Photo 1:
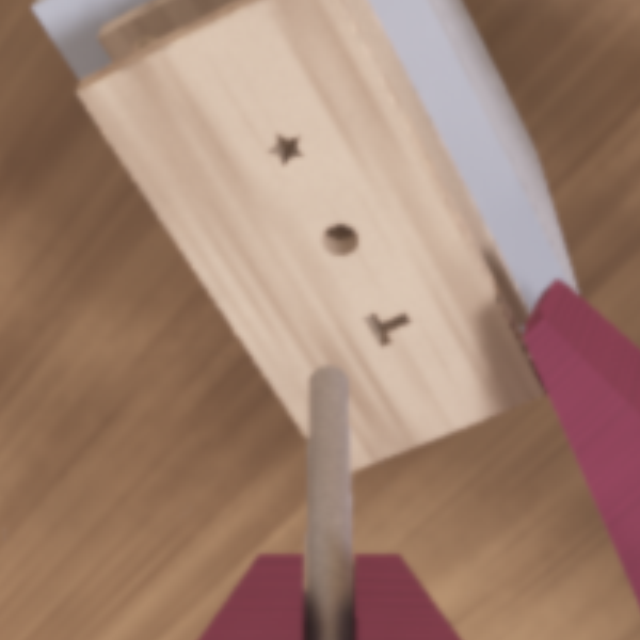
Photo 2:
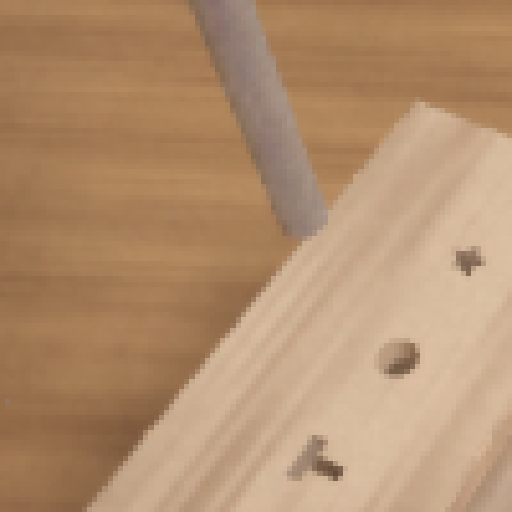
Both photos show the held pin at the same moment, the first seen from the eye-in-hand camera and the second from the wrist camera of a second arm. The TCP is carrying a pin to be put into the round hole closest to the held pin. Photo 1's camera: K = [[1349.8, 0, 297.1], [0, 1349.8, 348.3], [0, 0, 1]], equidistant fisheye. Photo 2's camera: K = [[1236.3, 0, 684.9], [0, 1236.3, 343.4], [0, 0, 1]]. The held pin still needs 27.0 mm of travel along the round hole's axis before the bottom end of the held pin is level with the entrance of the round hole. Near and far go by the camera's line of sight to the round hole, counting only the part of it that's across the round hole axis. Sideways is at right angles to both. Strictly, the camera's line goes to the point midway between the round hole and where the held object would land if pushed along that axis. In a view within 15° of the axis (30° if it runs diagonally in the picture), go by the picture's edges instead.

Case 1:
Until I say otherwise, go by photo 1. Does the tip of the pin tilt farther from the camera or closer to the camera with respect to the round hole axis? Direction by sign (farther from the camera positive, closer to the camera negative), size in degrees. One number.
2
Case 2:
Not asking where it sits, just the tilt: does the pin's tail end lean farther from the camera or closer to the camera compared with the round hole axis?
Closer
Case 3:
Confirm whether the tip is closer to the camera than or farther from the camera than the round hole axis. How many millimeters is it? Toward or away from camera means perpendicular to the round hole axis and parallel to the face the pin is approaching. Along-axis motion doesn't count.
3.2 mm farther
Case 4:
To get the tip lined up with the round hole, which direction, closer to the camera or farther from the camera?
Closer
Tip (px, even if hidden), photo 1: (328, 378)
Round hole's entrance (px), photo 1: (340, 240)
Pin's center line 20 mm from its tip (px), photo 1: (329, 484)
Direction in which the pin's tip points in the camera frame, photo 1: [0.02, -0.55, 0.84]
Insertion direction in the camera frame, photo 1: [0.02, -0.57, 0.82]
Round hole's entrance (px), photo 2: (397, 357)
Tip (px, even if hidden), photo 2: (305, 223)
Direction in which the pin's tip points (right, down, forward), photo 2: [-0.03, 0.53, 0.85]
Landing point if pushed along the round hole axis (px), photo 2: (366, 361)
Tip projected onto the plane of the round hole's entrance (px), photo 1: (327, 260)
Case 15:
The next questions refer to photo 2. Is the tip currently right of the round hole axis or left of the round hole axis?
Left
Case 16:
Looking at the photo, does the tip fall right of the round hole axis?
No
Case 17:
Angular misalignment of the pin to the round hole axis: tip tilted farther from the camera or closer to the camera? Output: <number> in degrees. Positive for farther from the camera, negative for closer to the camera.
0
